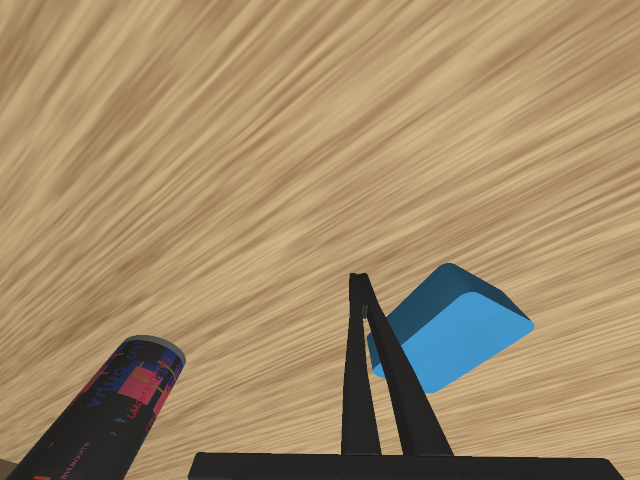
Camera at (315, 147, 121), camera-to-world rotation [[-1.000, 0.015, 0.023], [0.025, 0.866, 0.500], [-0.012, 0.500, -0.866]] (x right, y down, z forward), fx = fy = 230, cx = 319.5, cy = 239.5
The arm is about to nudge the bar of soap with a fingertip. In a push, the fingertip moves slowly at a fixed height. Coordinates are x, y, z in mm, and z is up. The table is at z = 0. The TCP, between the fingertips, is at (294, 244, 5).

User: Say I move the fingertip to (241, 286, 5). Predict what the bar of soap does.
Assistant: It slides along with almost no turn.
